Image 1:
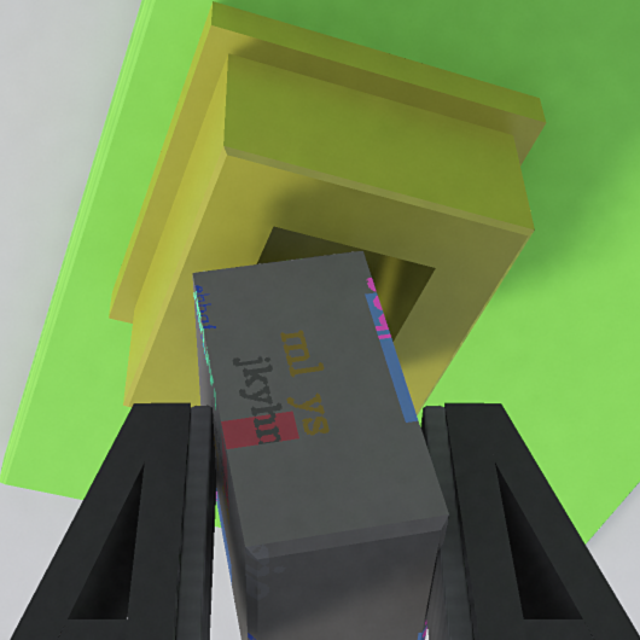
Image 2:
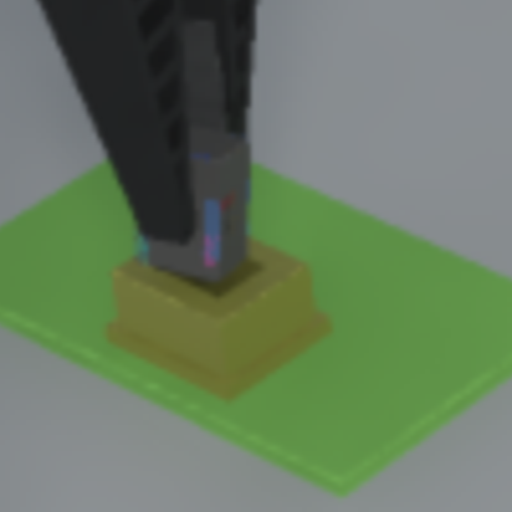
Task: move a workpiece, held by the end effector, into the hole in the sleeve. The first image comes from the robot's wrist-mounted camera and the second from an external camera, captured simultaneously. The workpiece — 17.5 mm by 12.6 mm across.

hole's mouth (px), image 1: (315,327)
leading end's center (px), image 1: (276,334)
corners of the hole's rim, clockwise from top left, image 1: (273,226), (435,268), (351,414), (204,381)
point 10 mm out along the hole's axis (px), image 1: (318,422)
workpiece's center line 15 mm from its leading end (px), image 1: (315,494)
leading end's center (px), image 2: (191,261)
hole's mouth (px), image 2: (209,266)
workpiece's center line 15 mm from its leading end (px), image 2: (193,185)
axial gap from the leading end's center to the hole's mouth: 3 mm
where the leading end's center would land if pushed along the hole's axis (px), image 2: (193,273)
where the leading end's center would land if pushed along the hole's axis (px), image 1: (276,310)
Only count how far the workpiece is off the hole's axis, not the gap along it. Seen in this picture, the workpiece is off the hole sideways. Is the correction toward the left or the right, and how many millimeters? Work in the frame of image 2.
Toward the right, 3 mm
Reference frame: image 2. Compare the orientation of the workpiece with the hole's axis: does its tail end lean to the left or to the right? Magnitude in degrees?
9° right
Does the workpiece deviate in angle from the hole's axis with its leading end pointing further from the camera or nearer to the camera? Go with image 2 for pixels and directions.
nearer
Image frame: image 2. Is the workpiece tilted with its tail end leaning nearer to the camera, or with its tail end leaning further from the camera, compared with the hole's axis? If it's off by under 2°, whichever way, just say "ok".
further
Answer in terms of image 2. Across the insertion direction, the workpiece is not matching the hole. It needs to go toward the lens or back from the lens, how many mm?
Back from the lens, 2 mm.
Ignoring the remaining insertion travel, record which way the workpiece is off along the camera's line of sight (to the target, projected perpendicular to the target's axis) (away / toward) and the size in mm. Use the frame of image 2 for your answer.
Toward, 2 mm
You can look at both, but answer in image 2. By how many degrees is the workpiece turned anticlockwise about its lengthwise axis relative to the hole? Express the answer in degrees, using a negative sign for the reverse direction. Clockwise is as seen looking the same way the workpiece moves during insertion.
19
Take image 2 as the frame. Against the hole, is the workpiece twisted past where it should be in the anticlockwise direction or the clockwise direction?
anticlockwise
